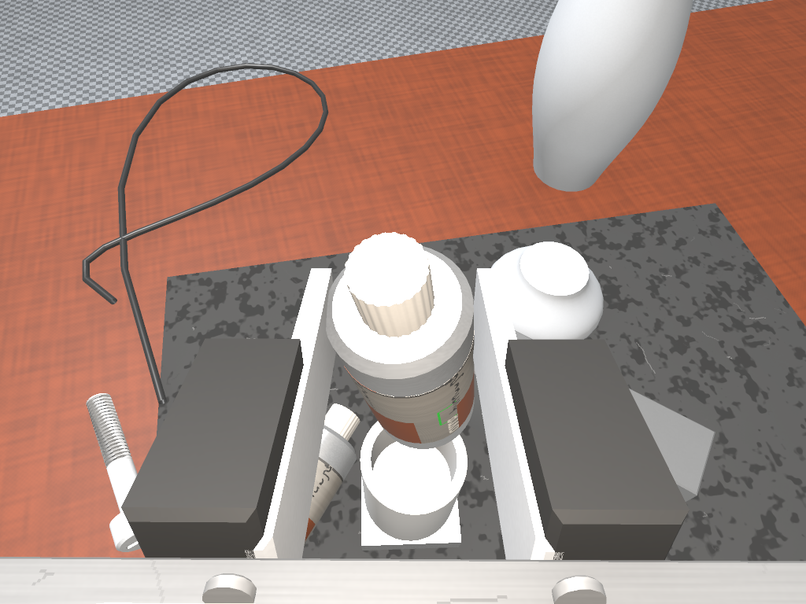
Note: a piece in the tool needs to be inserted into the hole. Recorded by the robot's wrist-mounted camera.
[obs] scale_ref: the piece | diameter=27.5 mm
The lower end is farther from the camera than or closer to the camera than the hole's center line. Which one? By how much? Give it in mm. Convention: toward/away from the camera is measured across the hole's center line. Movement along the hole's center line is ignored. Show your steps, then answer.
Lower end at x=424, y=400, hole at x=414, y=457
Gap along the axis ≈ 38.3 mm
Pushed straight in, it lands at x=417, y=446
Its miss has a component of 11.5 px farther from the camera
Scale that way ≈ 2.95 px/mm
Offset = 11.5 / 2.95 = 3.9 mm
=> 3.9 mm farther
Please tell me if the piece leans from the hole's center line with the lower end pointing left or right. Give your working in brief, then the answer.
Lower end at x=424, y=400
50 mm back along its center line: x=402, y=325
If it were straight, that would be at x=439, y=298
The difference has a component of 31.6 px left
At about 5.04 px/mm, that's 31.6 / 5.04 = 6.3 mm
Its top leans asin(6.3 / 50) = 7° that way, so its lower end points right
=> Right
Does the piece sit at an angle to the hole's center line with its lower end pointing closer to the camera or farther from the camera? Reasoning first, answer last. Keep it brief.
If it were straight, the piece would be seen about 24° from end-on
It's seen about 17° from end-on
Its top leans 24 - 17 = 7° closer to the camera, so its lower end points farther from the camera
=> Farther
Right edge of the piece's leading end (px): x=466, y=405
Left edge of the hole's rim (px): x=371, y=450
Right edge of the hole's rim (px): x=456, y=464
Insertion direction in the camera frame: [-0.02, 0.57, 0.82]
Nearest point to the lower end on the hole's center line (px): x=420, y=413
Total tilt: 11°
